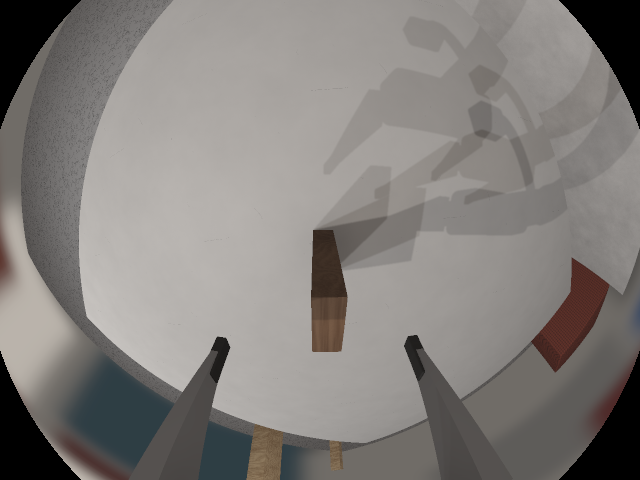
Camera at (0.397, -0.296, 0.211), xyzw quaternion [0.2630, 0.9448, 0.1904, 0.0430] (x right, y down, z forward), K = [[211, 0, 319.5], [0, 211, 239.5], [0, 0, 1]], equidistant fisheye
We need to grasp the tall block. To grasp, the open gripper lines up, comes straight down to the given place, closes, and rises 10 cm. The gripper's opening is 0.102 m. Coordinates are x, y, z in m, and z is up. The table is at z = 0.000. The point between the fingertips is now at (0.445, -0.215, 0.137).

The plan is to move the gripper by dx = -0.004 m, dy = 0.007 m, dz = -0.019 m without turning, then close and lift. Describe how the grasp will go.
The fingers miss it, and close on air.

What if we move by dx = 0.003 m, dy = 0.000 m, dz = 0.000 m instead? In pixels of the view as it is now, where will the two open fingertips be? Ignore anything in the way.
(225, 343) and (400, 343)

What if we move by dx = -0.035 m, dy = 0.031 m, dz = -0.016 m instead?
(309, 336) and (451, 322)

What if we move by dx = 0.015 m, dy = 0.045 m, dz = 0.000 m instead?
(259, 383) and (400, 378)

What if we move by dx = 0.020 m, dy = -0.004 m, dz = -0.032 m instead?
(220, 312) and (363, 315)

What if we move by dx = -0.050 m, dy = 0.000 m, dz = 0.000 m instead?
(299, 314) and (476, 298)

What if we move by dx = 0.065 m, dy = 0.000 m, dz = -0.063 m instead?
(205, 309) and (311, 315)

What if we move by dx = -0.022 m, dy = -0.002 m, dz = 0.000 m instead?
(252, 329) and (437, 321)
